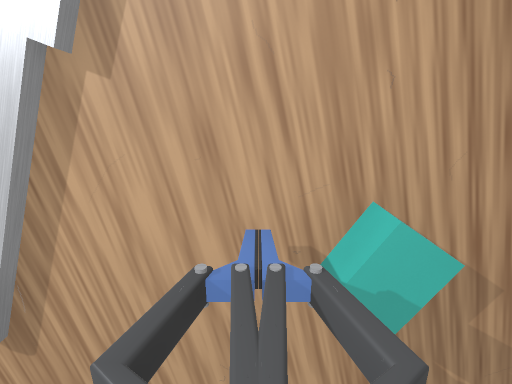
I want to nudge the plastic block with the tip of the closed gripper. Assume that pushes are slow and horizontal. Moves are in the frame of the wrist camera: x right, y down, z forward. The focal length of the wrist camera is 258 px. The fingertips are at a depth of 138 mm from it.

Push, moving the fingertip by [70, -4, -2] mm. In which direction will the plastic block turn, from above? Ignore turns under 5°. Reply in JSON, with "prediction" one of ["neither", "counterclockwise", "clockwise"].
{"prediction": "clockwise"}

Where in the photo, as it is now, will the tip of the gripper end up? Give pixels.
[390, 231]

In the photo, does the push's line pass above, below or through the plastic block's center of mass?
Above it

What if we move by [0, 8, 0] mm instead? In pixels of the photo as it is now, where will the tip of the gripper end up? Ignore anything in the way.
[257, 252]

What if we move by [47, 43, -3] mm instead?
[348, 320]
